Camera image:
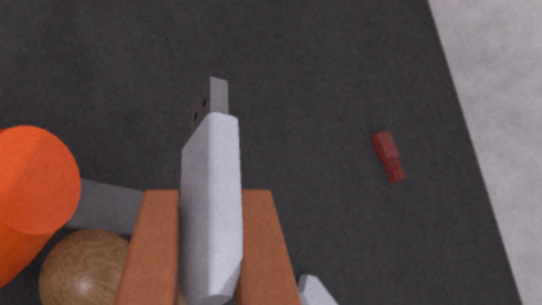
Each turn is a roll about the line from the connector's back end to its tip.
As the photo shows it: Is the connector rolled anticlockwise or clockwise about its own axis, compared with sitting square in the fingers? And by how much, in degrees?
Clockwise, 23°

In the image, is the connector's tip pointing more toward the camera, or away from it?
Away

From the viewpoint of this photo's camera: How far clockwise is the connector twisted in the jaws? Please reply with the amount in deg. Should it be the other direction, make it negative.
23
